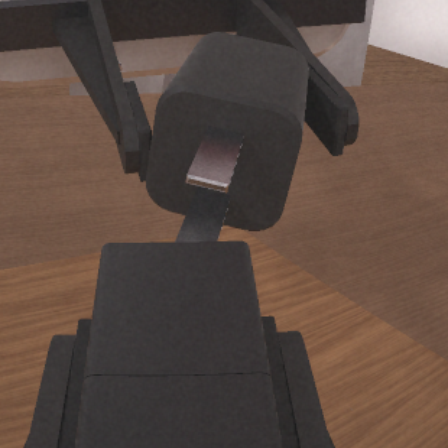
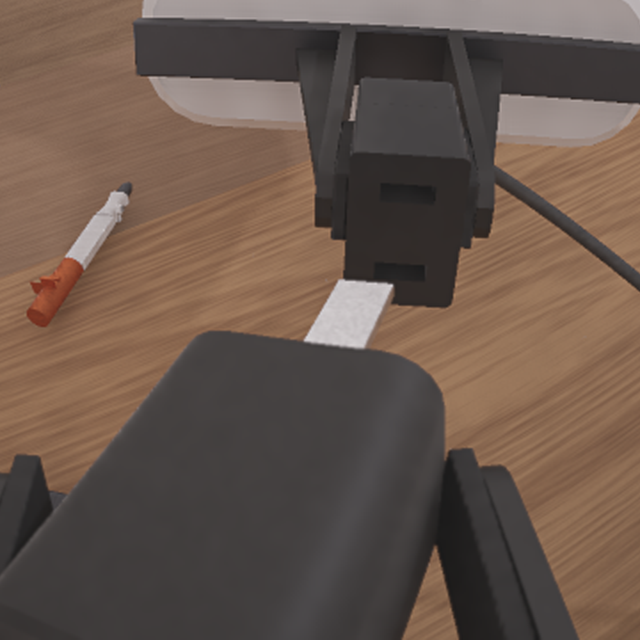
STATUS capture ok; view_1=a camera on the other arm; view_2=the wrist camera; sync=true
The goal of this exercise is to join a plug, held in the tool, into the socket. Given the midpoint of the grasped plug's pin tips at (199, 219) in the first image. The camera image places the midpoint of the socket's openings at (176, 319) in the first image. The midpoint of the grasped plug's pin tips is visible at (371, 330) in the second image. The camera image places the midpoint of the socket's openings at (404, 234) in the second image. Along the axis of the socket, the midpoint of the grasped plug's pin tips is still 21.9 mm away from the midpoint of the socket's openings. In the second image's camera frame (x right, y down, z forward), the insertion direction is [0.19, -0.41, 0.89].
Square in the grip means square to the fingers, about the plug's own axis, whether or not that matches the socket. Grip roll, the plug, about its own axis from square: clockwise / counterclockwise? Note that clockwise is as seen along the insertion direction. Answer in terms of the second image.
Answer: Counterclockwise
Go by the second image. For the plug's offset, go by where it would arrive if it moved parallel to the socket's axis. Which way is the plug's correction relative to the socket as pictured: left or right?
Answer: Right
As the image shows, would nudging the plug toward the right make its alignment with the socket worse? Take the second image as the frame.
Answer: No
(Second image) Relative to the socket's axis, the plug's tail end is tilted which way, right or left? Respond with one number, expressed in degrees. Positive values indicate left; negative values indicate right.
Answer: 14
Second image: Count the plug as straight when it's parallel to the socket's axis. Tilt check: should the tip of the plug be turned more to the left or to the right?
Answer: left
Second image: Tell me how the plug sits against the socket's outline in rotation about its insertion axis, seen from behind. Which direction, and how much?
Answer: Counterclockwise, 9 degrees
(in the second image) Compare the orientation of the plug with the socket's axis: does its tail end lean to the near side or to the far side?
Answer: Far side
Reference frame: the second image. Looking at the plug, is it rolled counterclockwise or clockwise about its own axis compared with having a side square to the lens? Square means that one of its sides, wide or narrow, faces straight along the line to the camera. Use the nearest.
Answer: Counterclockwise
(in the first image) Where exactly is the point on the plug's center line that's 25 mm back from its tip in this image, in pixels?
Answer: (226, 146)
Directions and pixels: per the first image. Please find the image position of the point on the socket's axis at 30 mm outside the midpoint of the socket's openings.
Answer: (174, 187)
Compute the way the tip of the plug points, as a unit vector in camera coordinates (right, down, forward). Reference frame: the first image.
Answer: [-0.24, 0.33, -0.91]
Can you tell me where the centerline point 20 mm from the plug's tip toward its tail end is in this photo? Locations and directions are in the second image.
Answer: (312, 451)
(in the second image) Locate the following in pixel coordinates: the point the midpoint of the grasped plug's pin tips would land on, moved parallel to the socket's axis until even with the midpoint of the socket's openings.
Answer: (377, 237)
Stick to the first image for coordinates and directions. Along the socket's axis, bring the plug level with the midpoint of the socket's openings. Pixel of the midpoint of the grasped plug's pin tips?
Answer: (206, 322)
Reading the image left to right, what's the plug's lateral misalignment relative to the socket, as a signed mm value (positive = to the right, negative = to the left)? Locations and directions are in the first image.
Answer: +3.7 mm
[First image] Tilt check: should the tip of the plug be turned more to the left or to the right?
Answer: right
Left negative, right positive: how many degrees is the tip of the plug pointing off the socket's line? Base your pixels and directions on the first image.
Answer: -14°
